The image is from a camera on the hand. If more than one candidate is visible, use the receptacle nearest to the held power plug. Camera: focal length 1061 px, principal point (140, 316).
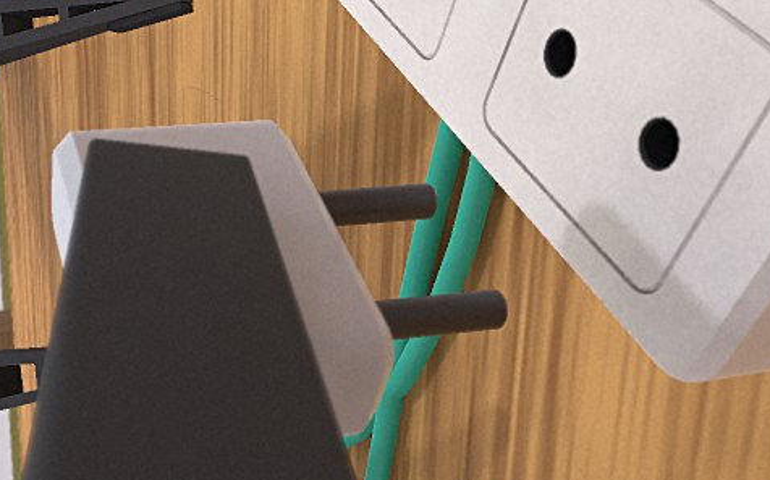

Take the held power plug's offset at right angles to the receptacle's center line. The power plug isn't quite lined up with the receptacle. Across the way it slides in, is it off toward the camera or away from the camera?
away
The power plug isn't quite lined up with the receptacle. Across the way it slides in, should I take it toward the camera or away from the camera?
toward
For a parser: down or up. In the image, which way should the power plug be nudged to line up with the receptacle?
up
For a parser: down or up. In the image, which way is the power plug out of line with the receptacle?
down
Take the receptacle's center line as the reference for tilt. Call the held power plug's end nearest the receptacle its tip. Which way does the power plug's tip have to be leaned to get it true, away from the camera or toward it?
Away
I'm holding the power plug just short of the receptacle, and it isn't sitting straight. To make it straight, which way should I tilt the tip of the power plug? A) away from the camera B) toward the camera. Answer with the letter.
A
